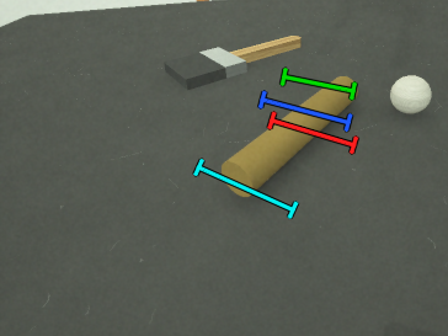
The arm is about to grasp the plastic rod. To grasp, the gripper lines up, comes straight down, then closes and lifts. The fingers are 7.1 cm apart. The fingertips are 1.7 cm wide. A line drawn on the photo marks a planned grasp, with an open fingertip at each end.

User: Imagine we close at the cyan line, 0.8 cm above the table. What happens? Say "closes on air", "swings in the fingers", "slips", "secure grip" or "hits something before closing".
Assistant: secure grip
